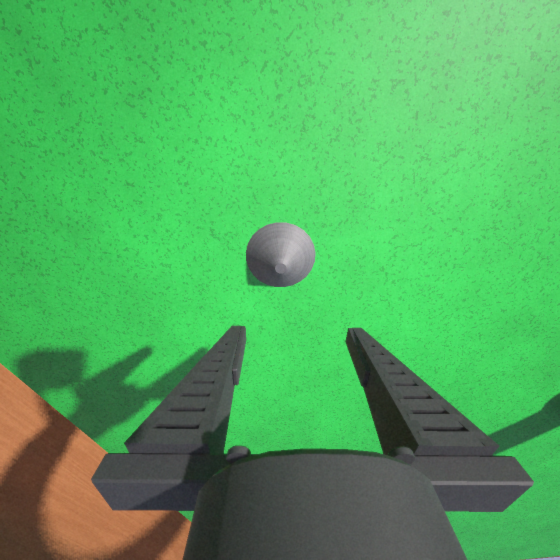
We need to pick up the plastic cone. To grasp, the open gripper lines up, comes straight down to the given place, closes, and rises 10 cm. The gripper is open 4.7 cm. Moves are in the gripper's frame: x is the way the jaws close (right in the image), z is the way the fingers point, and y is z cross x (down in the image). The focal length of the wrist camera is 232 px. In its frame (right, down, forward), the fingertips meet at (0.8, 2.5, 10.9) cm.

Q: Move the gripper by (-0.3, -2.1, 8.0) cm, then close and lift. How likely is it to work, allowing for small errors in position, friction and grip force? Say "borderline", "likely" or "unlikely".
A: unlikely

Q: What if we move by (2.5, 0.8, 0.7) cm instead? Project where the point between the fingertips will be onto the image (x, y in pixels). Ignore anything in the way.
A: (342, 337)

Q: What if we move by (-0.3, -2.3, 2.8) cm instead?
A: (289, 265)
